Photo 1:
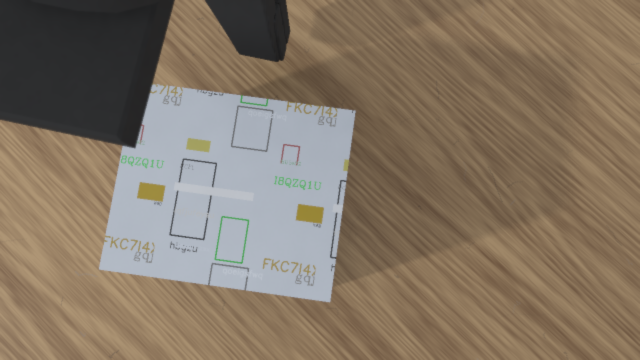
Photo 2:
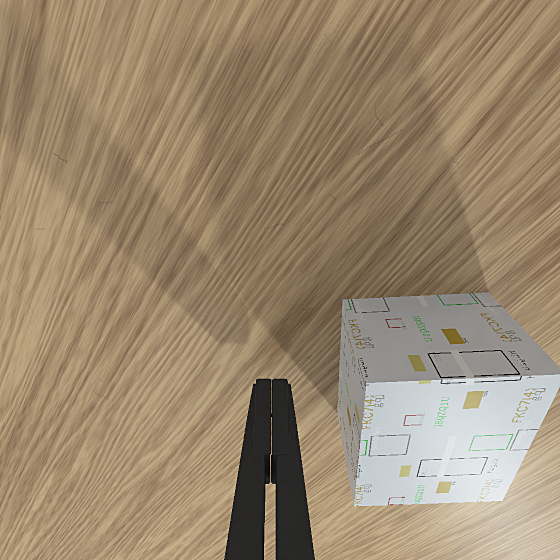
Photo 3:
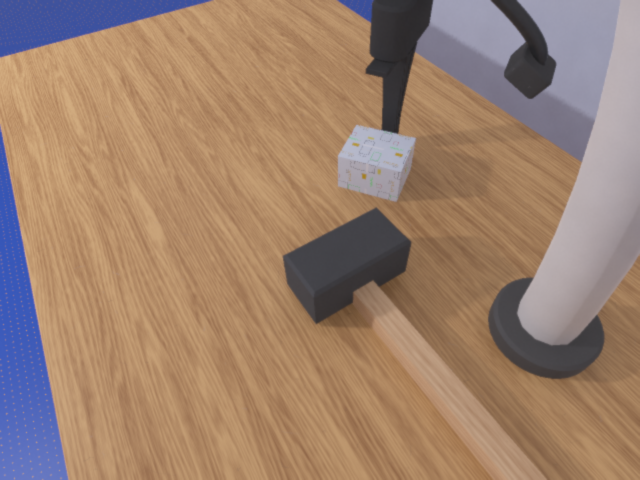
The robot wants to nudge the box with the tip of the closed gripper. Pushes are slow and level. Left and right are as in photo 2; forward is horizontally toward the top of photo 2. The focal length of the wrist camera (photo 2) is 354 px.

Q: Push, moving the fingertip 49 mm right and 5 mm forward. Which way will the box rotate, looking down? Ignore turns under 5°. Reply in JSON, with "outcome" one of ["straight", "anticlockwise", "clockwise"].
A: {"outcome": "straight"}

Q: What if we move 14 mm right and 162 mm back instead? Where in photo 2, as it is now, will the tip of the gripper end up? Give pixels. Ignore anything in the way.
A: [295, 559]
